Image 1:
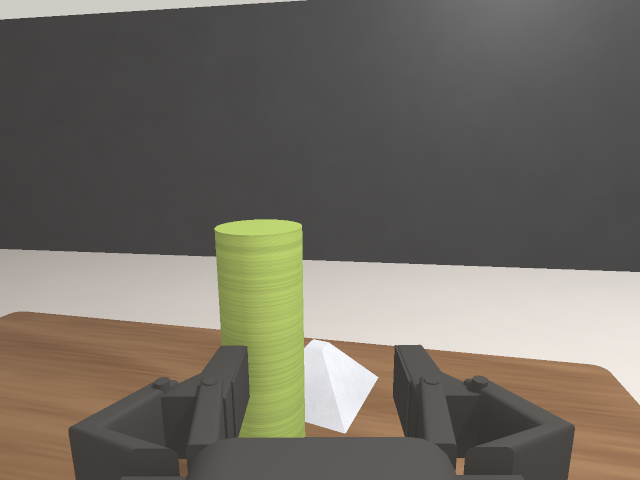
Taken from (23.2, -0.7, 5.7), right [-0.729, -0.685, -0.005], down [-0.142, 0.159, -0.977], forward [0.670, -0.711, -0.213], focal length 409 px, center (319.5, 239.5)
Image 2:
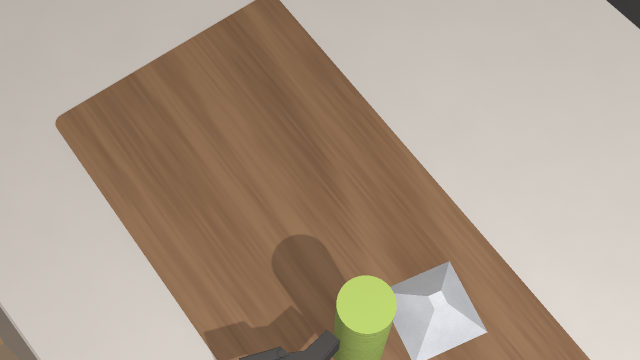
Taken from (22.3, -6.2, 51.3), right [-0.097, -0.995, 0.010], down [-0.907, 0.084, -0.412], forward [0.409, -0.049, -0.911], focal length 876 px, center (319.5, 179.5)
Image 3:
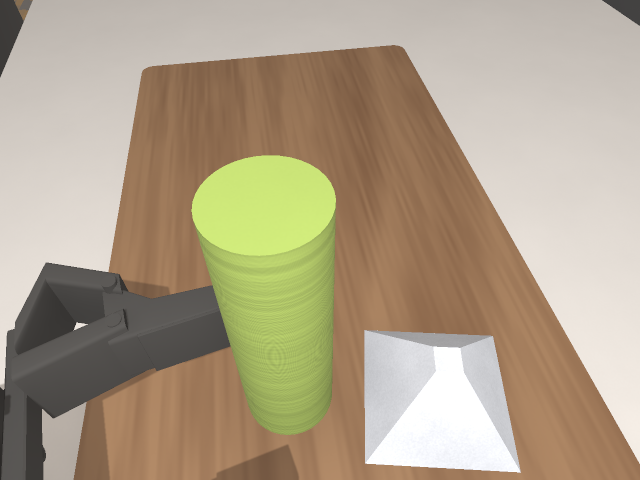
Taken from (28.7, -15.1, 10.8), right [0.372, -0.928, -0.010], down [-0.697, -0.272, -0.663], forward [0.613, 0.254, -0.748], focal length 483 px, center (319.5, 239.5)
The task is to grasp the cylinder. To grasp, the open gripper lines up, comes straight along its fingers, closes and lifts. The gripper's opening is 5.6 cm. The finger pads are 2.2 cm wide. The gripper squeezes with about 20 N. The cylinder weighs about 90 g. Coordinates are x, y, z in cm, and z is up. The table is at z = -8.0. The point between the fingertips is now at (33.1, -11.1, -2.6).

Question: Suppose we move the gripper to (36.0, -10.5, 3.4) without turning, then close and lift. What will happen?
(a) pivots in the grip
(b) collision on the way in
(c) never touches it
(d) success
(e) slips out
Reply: d
